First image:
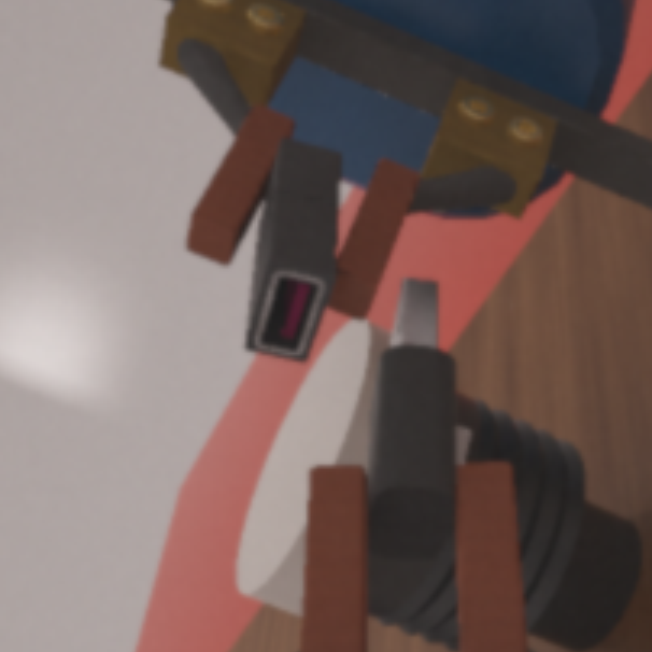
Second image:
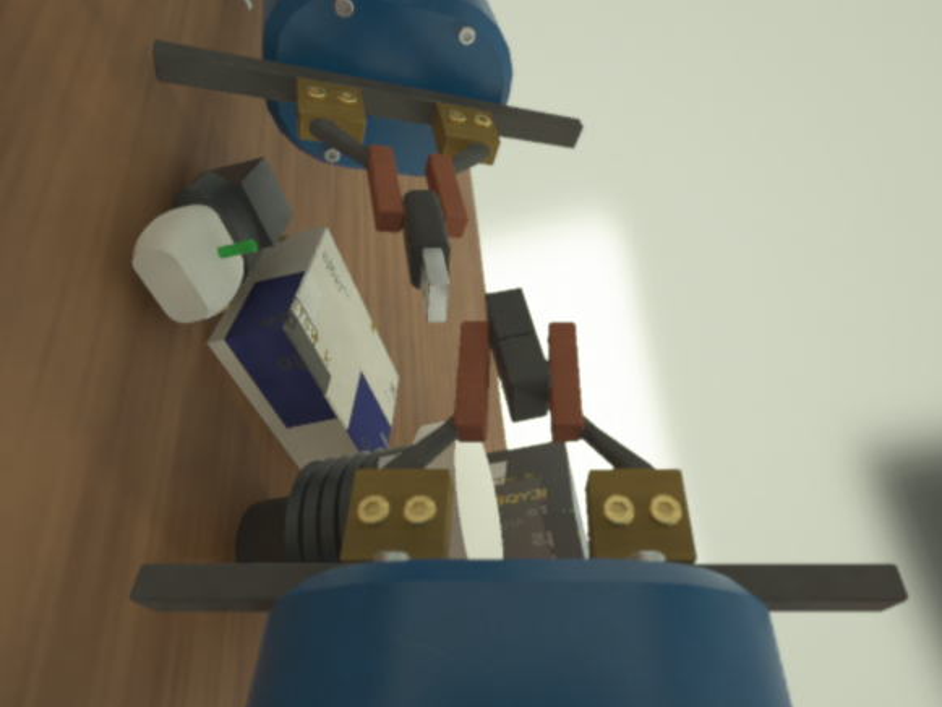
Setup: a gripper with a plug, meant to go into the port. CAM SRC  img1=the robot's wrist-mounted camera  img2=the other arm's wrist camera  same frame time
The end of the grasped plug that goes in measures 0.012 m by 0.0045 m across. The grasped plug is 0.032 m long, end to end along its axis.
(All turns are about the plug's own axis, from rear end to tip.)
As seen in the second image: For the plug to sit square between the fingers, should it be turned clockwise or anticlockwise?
clockwise
